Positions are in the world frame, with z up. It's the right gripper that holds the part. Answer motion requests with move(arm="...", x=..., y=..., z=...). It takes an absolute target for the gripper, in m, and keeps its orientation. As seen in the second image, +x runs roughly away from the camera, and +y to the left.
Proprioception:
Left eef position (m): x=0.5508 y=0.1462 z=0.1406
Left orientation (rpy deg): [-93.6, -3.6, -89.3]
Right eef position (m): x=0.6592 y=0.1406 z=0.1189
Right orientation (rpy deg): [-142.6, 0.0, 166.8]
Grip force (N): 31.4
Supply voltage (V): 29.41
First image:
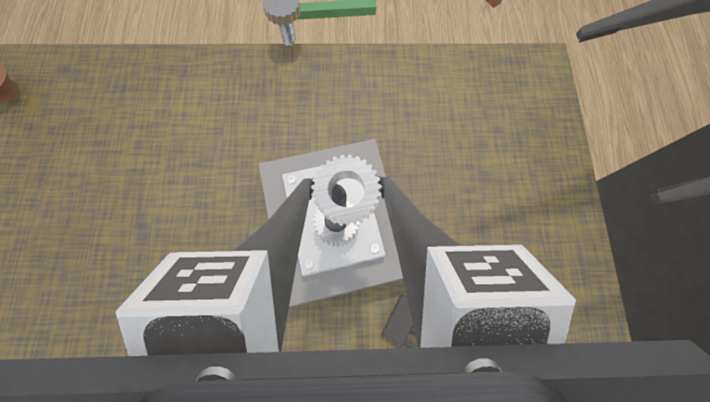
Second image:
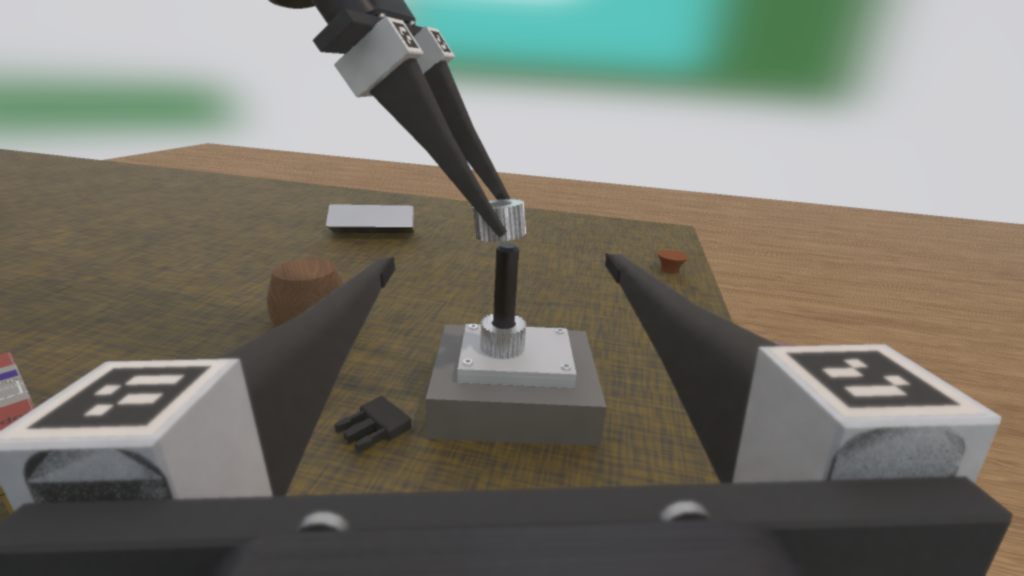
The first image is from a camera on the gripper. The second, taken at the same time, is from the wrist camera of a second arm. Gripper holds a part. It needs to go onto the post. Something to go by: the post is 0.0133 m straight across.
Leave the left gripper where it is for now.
move(arm="left", x=0.5508, y=0.1462, z=0.1406)

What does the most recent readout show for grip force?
31.4 N
